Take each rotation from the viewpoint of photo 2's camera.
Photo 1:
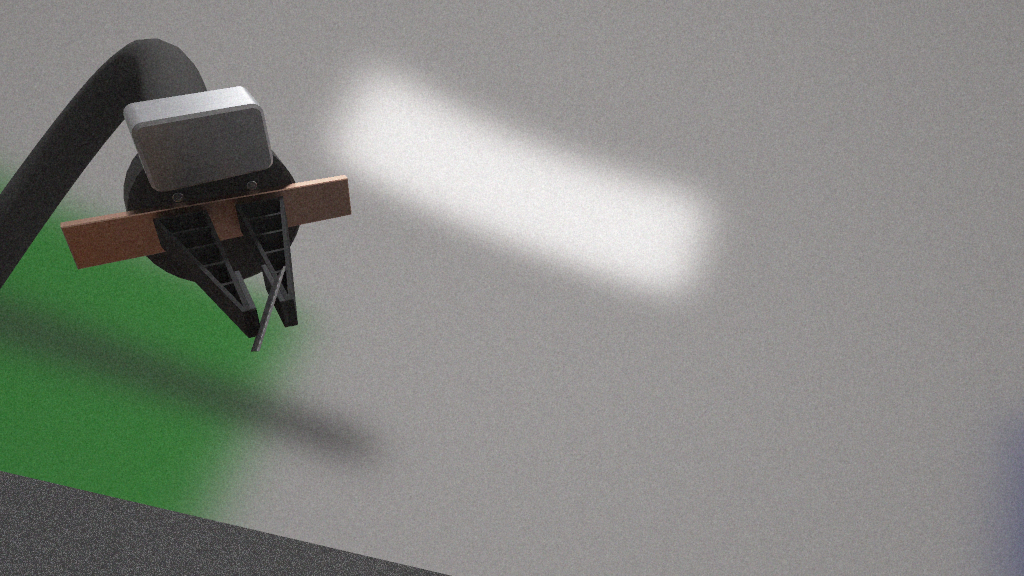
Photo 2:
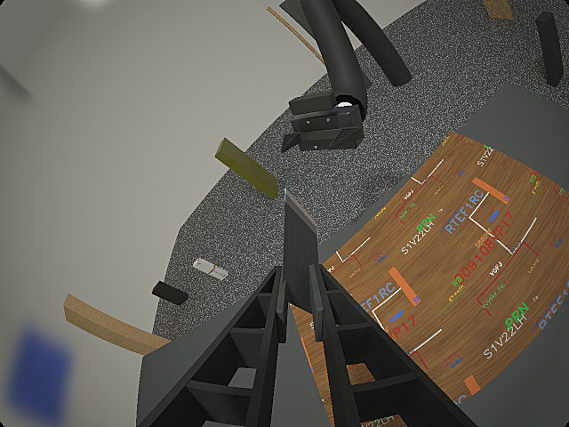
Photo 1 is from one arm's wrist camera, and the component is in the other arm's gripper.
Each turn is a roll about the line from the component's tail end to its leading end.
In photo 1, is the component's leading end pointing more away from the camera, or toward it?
Toward

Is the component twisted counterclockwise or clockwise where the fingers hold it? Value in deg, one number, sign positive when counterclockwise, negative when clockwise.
32
